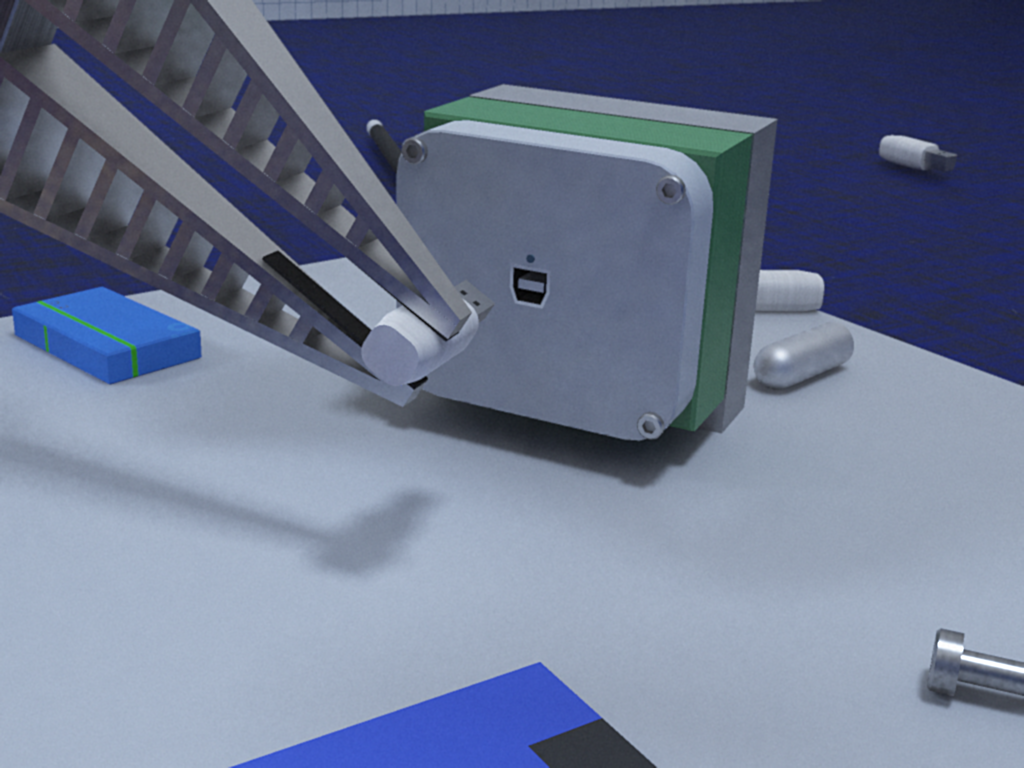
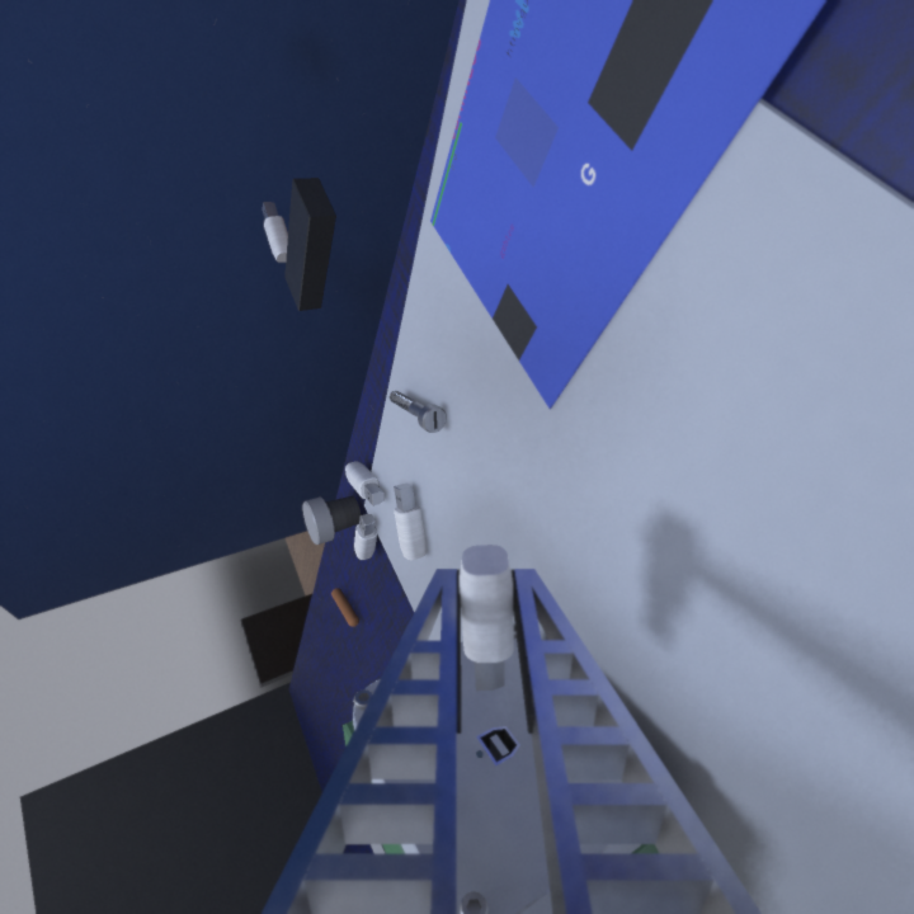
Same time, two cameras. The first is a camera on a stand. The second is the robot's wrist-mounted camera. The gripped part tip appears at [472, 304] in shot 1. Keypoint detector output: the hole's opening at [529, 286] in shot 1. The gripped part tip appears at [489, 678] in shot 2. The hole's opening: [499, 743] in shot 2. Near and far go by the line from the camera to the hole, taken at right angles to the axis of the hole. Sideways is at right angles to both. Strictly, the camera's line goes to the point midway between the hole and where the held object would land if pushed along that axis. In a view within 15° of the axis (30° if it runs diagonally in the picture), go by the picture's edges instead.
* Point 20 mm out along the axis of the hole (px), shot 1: [490, 311]
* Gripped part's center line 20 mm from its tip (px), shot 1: [431, 329]
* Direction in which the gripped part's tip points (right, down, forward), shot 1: [0.38, -0.31, 0.87]
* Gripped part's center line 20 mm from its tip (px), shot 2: [487, 619]
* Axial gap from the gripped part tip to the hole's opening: 29.3 mm
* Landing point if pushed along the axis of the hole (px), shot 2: [486, 749]
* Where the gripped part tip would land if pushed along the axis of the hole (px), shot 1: [531, 268]
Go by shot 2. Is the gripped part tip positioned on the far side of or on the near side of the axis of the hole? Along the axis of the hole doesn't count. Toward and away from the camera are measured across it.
Near side
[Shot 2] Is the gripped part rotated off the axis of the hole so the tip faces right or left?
Right
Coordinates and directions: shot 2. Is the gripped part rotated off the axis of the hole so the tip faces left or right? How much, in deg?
4° right
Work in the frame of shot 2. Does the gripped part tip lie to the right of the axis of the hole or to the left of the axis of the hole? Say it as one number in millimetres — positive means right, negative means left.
-3.7
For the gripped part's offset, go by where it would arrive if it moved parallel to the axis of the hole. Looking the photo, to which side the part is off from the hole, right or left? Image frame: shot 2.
Left
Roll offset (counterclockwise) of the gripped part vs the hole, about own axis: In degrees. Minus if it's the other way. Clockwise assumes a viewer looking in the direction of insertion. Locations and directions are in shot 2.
-31
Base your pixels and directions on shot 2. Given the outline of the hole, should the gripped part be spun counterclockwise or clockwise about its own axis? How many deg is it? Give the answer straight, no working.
31° counterclockwise
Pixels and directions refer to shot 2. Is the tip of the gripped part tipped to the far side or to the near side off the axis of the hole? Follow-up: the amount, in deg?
1° to the near side
